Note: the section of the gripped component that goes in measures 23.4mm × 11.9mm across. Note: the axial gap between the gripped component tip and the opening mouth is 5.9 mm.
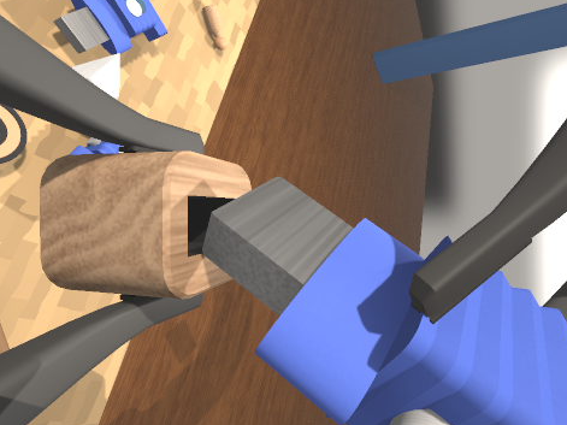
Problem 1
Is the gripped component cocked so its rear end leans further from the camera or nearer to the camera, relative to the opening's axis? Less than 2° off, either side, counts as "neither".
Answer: neither
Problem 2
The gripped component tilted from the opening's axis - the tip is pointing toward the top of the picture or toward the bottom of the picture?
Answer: Up
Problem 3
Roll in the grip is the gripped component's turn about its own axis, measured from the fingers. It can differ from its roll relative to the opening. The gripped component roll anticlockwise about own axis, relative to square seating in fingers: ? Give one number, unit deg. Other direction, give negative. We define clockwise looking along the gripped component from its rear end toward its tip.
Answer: -29
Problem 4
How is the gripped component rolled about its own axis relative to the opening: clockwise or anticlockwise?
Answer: Anticlockwise
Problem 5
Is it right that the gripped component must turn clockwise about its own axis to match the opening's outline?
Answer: Yes
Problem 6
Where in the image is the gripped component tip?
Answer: x=242, y=210
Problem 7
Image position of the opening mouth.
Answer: x=219, y=223
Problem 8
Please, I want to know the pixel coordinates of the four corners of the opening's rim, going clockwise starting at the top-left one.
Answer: x=188, y=195, x=242, y=198, x=242, y=244, x=188, y=256
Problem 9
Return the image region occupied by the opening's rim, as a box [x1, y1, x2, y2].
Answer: [188, 195, 242, 256]
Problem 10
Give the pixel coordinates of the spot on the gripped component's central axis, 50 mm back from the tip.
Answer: x=428, y=350
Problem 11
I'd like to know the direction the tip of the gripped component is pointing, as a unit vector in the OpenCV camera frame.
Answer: [-0.80, -0.57, 0.18]
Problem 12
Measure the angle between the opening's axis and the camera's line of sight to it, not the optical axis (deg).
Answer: 60°
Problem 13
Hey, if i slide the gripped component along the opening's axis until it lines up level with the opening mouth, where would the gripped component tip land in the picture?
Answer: x=218, y=210
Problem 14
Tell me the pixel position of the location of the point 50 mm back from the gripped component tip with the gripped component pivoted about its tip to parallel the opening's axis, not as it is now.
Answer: x=476, y=213
